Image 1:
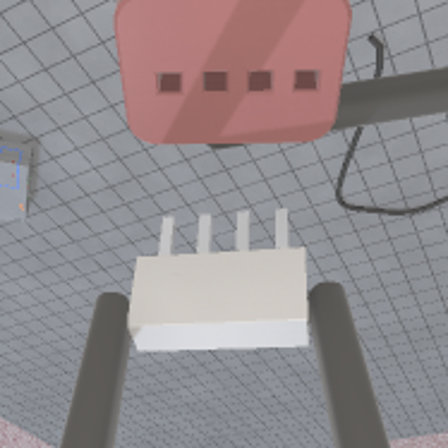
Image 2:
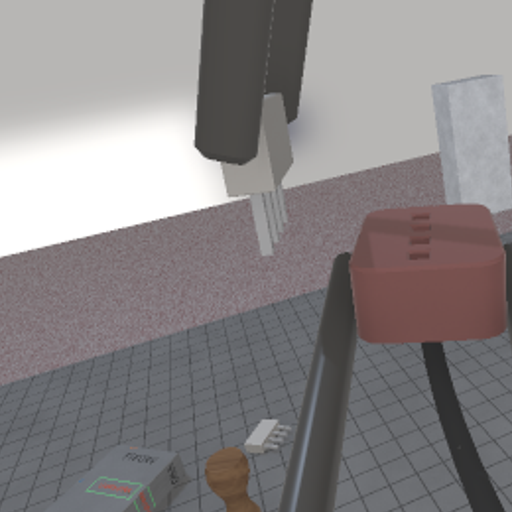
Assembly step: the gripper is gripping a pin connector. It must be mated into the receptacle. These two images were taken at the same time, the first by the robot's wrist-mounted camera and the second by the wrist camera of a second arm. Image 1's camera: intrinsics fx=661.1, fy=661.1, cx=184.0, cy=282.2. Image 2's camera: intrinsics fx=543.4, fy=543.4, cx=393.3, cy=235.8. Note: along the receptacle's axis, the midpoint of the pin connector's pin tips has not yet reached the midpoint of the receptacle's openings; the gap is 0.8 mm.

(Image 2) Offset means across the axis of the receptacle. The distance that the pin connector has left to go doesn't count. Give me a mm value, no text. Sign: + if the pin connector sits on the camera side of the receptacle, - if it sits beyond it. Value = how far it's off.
-8
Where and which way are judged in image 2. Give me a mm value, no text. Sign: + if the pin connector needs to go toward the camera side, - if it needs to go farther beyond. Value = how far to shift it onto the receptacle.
8
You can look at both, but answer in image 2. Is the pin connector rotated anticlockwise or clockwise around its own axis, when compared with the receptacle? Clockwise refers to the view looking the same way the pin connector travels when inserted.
Anticlockwise
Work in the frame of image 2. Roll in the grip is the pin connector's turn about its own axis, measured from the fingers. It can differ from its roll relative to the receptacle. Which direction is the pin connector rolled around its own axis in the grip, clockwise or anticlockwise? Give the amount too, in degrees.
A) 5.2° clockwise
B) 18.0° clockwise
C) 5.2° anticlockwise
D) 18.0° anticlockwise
C
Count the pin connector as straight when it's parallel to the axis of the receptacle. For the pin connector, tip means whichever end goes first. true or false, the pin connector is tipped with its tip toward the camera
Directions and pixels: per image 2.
true
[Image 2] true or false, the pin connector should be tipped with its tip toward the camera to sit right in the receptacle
false
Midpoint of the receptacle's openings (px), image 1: (237, 82)
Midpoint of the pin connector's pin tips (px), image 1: (224, 216)
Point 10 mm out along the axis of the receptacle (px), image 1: (238, 118)
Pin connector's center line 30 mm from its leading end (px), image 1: (218, 335)
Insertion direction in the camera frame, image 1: [0.04, -0.78, 0.63]
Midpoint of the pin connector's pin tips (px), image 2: (276, 236)
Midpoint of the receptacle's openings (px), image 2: (419, 233)
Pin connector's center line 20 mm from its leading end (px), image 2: (259, 147)
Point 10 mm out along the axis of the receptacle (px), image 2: (416, 189)
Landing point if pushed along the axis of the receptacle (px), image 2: (276, 239)
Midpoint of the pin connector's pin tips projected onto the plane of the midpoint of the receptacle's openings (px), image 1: (224, 214)
